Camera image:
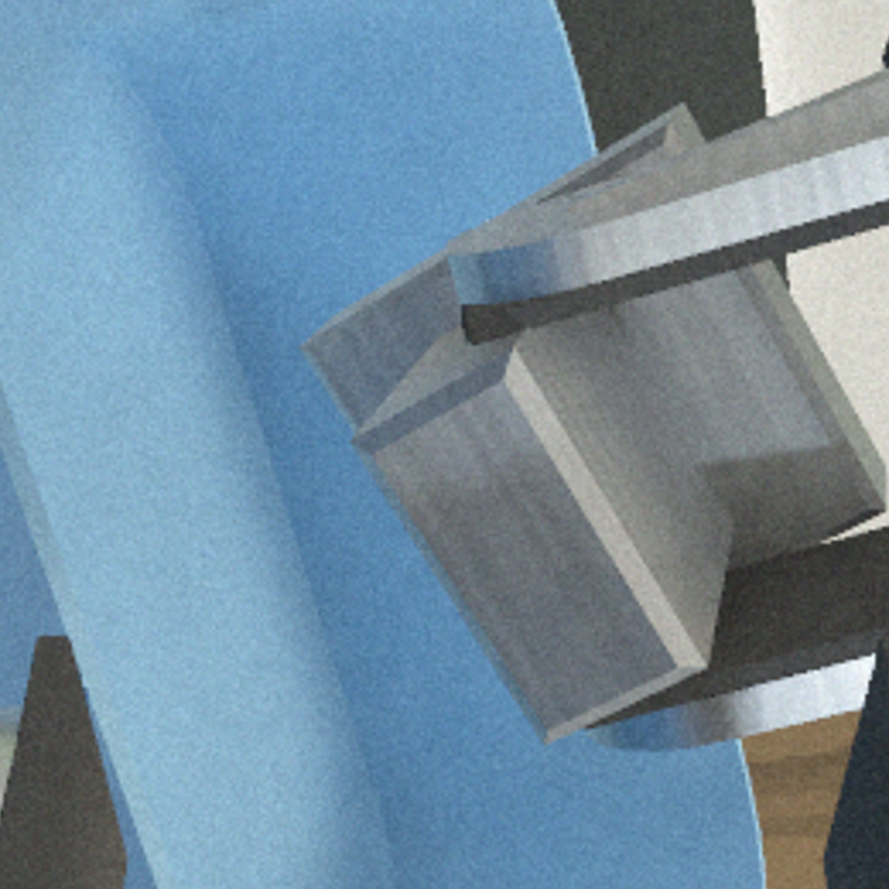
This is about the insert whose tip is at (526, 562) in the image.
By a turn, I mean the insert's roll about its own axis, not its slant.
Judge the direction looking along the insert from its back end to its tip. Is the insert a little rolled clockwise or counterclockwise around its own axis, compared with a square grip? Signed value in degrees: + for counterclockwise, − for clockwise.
-16
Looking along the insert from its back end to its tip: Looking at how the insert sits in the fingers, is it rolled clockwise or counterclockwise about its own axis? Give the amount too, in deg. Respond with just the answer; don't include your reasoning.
clockwise, 16°
